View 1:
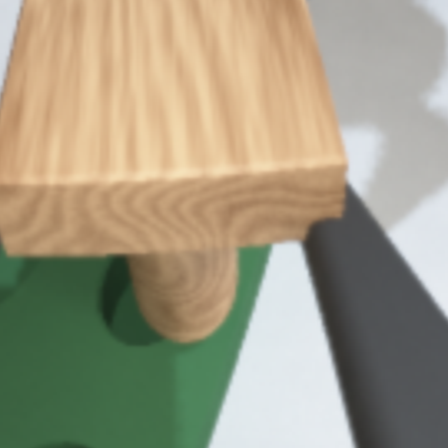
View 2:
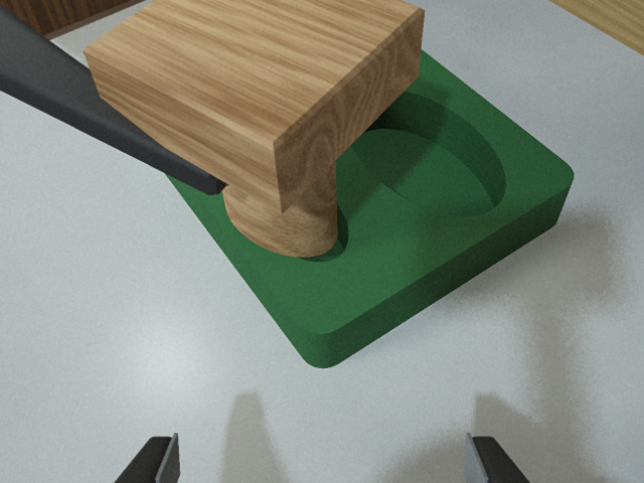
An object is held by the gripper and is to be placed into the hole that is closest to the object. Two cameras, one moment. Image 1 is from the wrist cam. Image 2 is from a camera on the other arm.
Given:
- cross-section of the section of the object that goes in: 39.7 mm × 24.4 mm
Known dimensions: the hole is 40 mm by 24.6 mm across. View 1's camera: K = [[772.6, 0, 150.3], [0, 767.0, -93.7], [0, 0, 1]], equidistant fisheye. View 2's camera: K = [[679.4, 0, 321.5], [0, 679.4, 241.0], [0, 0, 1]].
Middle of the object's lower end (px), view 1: [184, 270]
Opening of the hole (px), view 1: [156, 273]
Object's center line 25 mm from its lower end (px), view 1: [177, 207]
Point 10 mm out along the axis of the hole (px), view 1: [152, 251]
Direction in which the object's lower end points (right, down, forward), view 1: [0.09, 0.87, 0.49]
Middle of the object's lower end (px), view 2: [280, 217]
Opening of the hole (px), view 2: [300, 213]
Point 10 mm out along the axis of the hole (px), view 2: [298, 193]
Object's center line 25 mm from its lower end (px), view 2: [273, 160]
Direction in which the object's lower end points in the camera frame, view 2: [0.03, 0.60, 0.80]
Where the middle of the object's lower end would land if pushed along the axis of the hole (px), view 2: [281, 225]
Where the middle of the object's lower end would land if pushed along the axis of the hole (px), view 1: [185, 279]

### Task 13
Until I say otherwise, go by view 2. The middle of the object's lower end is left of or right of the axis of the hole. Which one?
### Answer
Left

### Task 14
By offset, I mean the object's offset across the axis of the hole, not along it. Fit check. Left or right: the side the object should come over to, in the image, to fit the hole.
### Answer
Right

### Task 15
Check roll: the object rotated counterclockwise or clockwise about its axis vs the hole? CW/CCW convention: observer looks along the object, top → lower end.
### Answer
Counterclockwise

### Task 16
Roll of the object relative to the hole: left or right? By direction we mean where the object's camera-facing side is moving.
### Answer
Right

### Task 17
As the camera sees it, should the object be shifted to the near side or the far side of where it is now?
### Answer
the far side

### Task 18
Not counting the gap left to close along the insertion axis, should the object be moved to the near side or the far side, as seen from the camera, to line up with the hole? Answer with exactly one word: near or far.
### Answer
far
